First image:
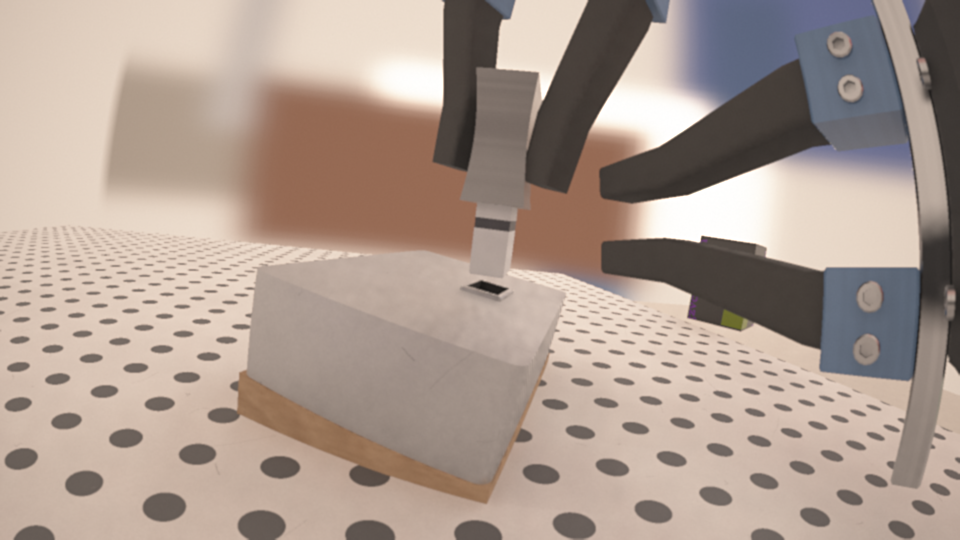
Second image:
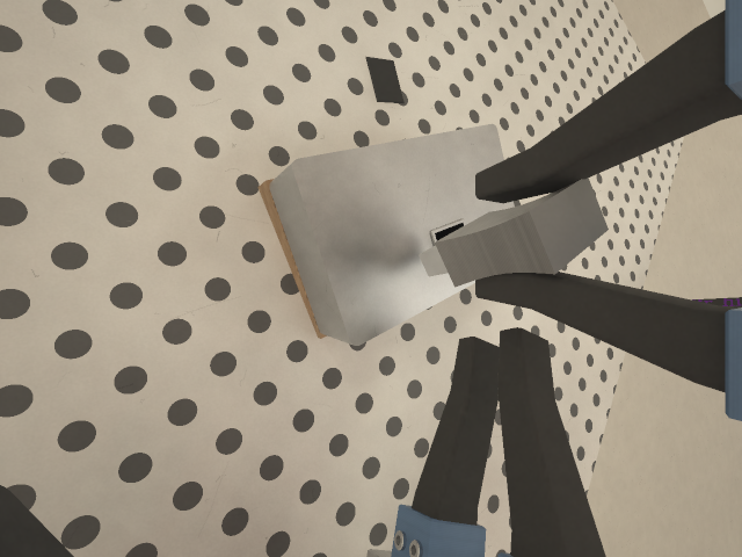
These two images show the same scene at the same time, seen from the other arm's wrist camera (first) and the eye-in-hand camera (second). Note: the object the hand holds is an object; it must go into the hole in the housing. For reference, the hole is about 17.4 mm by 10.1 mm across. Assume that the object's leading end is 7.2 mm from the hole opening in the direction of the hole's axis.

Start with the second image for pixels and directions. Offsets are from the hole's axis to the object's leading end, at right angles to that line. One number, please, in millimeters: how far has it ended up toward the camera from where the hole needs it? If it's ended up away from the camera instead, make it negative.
+15.8 mm
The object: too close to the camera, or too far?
Too close
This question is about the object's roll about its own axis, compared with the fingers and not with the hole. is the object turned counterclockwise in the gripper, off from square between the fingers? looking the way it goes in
yes
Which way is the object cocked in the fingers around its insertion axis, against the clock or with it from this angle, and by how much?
Against the clock, 26°
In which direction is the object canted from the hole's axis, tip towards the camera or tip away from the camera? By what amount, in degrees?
Away, 3 degrees
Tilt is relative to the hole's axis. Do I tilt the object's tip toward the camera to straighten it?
Yes.
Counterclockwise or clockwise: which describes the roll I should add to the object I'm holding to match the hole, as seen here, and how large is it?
Clockwise, 6°.
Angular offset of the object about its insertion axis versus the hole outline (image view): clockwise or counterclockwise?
counterclockwise
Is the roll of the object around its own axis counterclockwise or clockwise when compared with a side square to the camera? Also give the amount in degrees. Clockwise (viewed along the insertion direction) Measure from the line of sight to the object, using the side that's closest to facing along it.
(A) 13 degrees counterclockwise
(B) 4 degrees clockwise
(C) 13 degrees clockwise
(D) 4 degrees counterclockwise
A
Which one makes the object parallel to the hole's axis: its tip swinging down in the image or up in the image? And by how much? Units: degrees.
Up, 7 degrees
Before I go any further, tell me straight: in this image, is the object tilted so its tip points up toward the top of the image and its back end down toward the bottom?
No
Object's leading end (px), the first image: (490, 272)
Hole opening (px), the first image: (489, 287)
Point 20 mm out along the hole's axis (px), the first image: (505, 225)
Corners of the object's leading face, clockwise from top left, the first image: (469, 273), (480, 267), (508, 271), (502, 278)
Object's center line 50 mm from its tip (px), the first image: (512, 93)
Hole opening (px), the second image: (452, 239)
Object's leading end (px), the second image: (437, 257)
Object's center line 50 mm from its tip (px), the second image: (563, 223)
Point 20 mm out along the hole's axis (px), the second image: (491, 233)
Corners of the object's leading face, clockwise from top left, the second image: (418, 255), (446, 239), (455, 259), (428, 275)
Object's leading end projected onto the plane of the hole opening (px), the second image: (425, 258)
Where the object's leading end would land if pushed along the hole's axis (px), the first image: (483, 297)
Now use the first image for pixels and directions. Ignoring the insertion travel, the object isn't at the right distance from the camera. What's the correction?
Move it farther from the camera.
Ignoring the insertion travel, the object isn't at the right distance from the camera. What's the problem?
It's too close to the camera.
